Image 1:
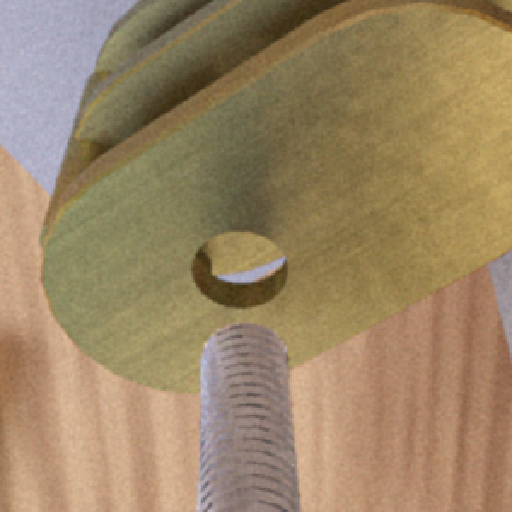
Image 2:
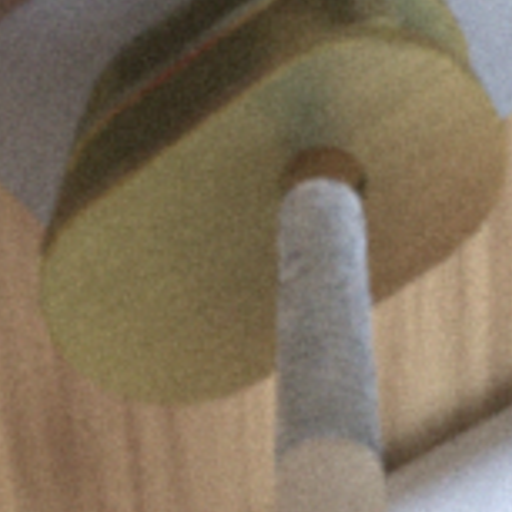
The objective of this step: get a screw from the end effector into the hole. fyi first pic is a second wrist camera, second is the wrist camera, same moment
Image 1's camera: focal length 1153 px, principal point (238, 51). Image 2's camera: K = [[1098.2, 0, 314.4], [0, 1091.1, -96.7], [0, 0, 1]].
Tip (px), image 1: (244, 355)
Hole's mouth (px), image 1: (239, 270)
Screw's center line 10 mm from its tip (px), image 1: (247, 433)
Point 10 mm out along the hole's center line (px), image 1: (236, 343)
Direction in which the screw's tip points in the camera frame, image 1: [-0.01, -0.40, 0.92]
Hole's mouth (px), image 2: (322, 184)
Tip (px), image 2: (321, 211)
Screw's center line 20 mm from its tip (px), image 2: (325, 377)
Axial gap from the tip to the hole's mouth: 0.0086 m
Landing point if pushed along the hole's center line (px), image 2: (315, 162)
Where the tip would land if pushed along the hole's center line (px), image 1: (247, 293)
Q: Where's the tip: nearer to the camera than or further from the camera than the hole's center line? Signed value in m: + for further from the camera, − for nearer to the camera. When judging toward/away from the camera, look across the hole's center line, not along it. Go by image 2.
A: -0.0027
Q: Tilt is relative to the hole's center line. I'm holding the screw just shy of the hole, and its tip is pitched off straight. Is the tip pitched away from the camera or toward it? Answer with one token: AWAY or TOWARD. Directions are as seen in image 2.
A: TOWARD
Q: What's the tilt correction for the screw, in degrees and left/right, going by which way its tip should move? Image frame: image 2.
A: 3° left
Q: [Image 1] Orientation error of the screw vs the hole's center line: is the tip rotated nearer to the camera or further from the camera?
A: Further
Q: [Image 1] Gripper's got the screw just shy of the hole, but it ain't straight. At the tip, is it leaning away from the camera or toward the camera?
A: Away
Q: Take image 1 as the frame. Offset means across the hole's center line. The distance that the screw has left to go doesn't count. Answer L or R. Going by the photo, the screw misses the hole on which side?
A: R
